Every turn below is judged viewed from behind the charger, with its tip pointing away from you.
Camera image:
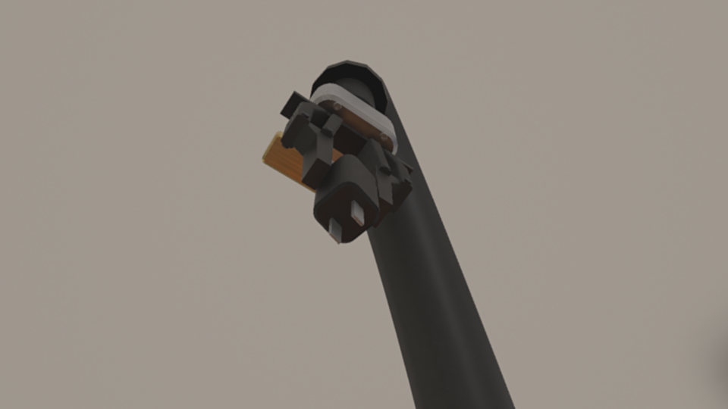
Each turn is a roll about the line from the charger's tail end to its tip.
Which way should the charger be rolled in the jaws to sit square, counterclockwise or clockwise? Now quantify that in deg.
Clockwise, 15.5 deg
